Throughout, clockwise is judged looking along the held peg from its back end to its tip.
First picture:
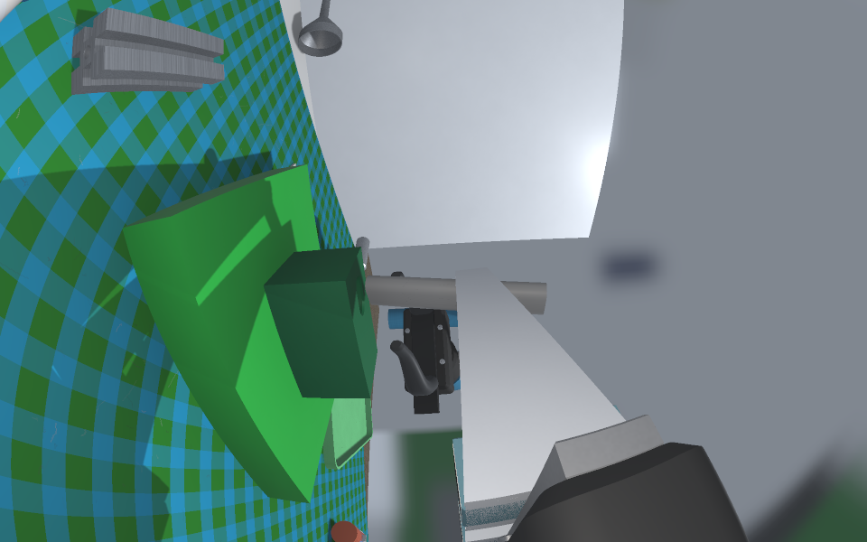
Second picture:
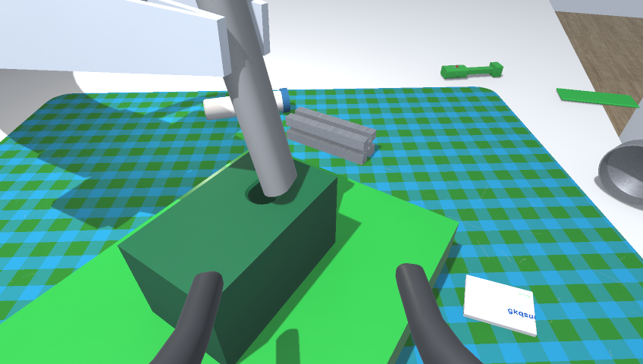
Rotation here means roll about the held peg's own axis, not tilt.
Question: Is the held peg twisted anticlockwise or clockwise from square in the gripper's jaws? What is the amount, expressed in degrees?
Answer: anticlockwise, 9 degrees
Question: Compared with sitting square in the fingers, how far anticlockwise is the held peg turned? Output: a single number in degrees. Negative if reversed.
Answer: 9
